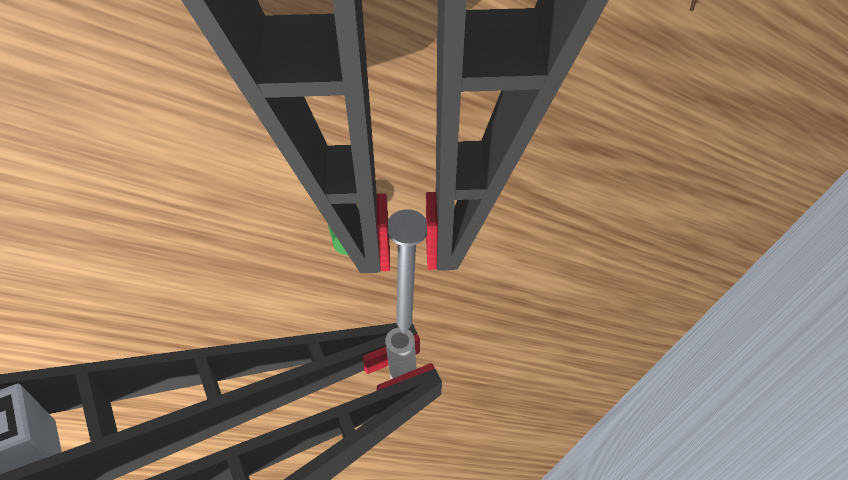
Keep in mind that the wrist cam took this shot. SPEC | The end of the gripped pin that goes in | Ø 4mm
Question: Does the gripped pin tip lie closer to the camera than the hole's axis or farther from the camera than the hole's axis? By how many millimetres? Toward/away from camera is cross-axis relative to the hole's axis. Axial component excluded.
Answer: Closer, 0.2 mm
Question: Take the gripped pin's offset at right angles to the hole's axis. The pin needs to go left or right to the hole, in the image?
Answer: Left
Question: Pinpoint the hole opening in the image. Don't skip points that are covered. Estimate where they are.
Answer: [399, 340]
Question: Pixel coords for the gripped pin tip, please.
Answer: [403, 332]
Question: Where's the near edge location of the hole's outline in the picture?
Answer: [400, 348]
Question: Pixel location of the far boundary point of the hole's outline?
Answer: [399, 332]
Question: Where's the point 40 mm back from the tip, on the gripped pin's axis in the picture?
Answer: [406, 248]
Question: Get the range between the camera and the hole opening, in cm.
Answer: 21.2 cm
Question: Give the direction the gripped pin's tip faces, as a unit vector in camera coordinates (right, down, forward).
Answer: [-0.04, 0.56, 0.83]
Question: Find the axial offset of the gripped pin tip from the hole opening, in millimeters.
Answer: 4.5 mm
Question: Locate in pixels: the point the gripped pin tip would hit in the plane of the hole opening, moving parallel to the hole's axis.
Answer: [404, 340]
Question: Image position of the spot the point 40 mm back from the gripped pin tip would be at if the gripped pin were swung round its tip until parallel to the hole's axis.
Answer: [396, 249]
